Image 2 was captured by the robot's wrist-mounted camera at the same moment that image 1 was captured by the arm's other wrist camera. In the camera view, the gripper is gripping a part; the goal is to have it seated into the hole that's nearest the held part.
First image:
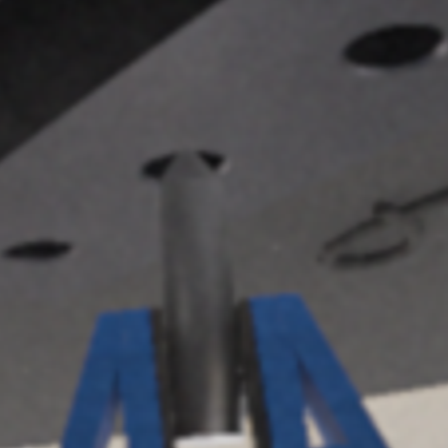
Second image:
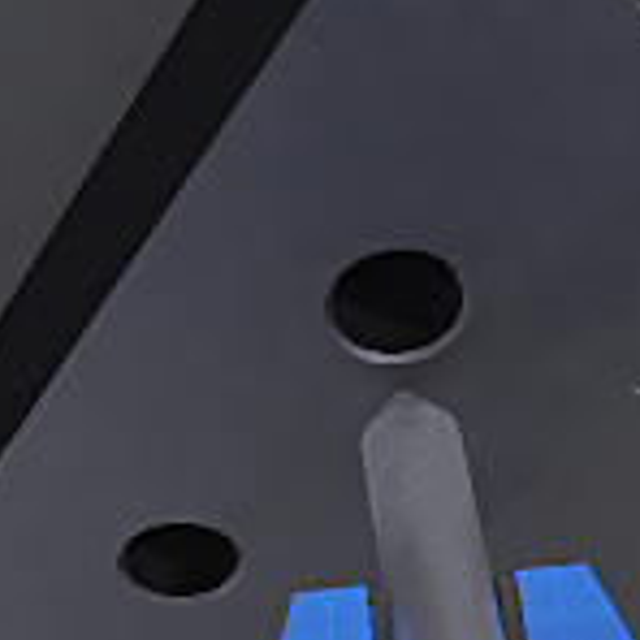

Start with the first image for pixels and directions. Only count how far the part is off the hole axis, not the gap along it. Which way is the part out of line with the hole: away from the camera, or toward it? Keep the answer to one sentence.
It is out of line toward the camera.
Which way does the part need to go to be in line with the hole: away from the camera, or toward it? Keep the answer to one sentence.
It needs to go away from the camera.
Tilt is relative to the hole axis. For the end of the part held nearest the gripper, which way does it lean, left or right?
left
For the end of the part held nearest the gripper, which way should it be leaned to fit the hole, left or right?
right
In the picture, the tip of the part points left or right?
right
